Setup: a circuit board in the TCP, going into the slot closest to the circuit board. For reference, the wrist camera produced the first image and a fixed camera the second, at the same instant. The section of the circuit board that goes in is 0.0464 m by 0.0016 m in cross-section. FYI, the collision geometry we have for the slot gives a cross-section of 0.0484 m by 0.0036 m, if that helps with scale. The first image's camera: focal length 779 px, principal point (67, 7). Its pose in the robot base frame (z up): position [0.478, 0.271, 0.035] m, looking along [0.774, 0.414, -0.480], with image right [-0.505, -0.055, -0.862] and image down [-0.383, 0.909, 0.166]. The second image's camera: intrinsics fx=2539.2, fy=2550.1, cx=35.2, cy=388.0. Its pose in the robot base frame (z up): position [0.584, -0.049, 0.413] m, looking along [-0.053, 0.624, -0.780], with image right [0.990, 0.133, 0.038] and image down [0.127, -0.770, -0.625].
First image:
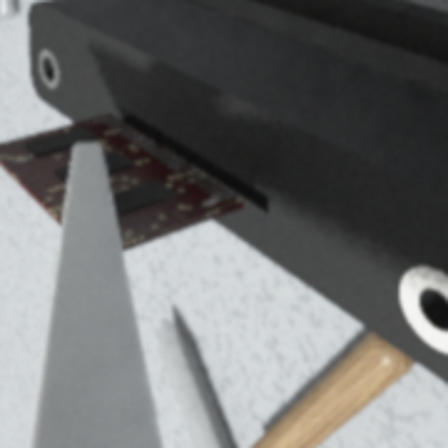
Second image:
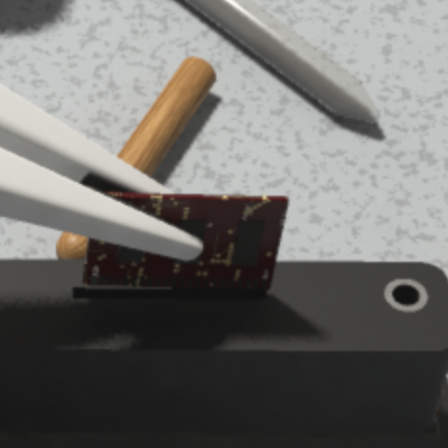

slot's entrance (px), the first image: (185, 153)
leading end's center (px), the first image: (169, 154)
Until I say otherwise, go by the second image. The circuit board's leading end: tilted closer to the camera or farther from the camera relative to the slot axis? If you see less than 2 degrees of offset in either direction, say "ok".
ok
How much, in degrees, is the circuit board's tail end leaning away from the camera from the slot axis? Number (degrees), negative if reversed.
1
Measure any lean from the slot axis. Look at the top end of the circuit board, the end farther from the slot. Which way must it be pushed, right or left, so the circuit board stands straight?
Left
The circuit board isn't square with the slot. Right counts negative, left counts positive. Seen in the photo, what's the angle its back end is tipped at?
-2°
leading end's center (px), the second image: (176, 285)
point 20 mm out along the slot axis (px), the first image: (105, 179)
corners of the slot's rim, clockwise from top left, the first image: (120, 106), (269, 196), (268, 214), (120, 120)
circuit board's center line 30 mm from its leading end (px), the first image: (41, 194)
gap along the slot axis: 3.1 mm
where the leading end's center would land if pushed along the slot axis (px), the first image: (181, 151)
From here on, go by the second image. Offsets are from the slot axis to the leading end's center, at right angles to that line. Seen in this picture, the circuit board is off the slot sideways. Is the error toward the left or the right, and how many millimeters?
Toward the right, 1.3 mm
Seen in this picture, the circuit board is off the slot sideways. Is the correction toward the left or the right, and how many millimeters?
Toward the left, 1.3 mm
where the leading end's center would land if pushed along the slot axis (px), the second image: (175, 293)
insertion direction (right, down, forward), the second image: [-0.04, 0.62, 0.78]
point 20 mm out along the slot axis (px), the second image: (176, 239)
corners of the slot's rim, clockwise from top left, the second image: (72, 287), (267, 288), (268, 299), (72, 298)
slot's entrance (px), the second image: (170, 293)
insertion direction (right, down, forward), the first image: [0.86, -0.17, 0.48]
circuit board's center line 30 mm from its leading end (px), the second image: (190, 201)
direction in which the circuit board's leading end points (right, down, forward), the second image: [-0.07, 0.63, 0.77]
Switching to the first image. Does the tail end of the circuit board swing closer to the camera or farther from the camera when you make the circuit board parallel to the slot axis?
closer
